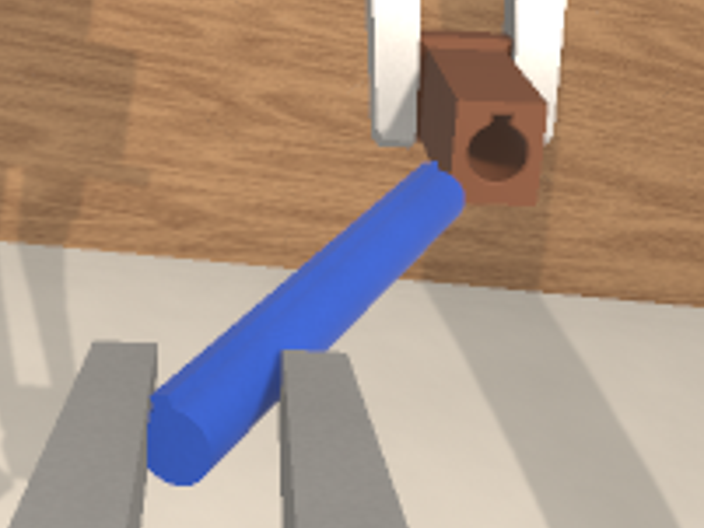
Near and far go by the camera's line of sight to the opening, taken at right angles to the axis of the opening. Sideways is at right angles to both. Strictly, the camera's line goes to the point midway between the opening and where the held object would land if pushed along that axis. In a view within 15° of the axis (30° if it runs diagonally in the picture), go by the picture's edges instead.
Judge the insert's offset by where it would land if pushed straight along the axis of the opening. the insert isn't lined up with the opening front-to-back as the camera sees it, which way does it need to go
forward, toward the camera
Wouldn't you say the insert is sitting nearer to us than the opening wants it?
No
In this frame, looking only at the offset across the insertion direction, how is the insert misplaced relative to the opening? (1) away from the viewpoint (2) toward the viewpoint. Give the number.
1
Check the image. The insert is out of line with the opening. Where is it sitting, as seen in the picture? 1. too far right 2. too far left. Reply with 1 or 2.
2
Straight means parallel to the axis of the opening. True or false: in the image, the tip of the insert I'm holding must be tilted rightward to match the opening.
False
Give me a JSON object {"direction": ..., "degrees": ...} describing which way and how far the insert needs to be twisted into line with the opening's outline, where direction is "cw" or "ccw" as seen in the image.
{"direction": "cw", "degrees": 18}
